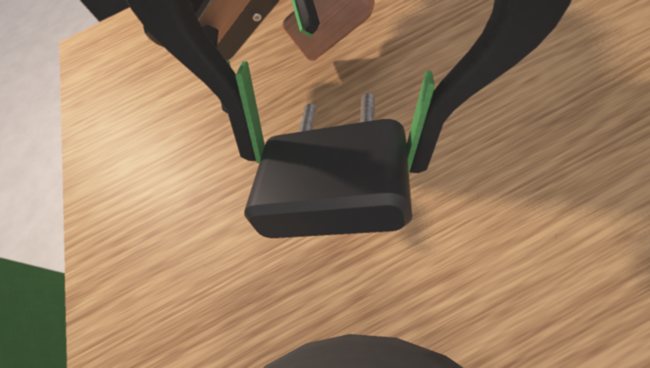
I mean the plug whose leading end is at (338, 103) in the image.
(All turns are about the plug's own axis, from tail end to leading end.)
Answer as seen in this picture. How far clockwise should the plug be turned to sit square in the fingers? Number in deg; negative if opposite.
16
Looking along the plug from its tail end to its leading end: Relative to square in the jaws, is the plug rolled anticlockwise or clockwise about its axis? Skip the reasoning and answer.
Anticlockwise
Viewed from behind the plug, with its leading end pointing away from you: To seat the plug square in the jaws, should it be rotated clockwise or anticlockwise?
Clockwise
